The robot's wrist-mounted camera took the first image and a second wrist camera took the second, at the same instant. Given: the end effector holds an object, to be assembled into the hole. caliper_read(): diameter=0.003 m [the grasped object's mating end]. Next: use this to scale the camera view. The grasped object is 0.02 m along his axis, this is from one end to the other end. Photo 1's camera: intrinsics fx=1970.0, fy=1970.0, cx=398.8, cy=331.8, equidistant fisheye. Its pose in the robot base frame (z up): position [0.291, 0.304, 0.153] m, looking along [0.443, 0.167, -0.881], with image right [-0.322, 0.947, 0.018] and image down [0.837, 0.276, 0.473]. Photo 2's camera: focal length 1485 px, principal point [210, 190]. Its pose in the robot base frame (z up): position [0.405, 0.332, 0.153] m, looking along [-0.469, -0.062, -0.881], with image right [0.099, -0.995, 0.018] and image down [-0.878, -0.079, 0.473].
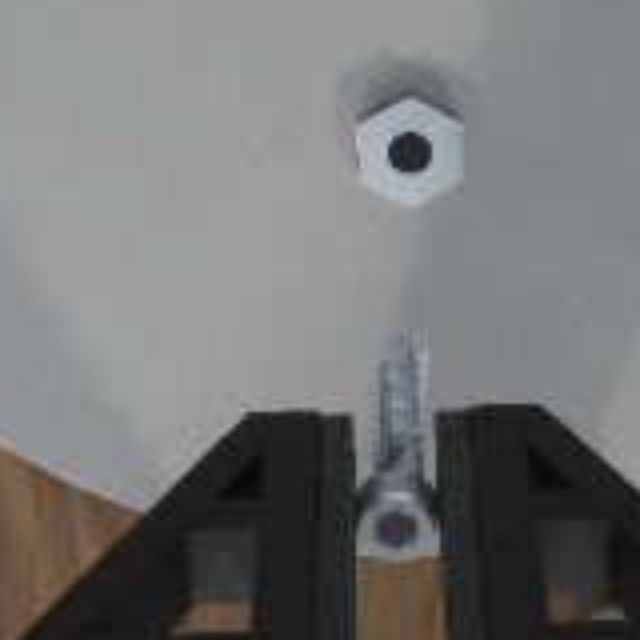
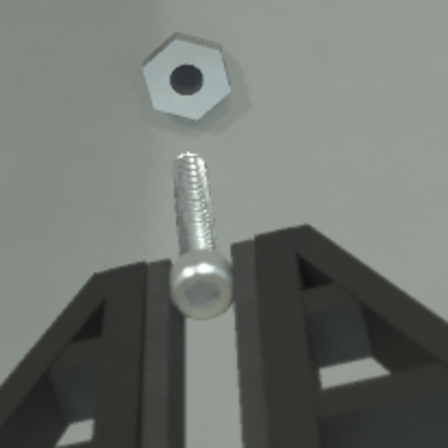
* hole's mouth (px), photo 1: [409, 153]
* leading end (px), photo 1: [404, 354]
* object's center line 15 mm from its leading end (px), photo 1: [398, 479]
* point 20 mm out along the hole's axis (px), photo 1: [416, 272]
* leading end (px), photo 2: [189, 167]
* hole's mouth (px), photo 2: [186, 80]
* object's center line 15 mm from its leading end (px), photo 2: [199, 258]
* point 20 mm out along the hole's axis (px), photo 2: [187, 172]
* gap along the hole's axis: 25.5 mm
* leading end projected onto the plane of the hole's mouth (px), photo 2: [188, 49]
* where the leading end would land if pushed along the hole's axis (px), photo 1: [397, 192]
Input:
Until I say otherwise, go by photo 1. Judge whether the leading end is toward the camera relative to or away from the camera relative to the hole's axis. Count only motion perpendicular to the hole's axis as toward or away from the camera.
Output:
away
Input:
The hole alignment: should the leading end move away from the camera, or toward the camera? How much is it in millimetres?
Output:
toward, 3.1 mm
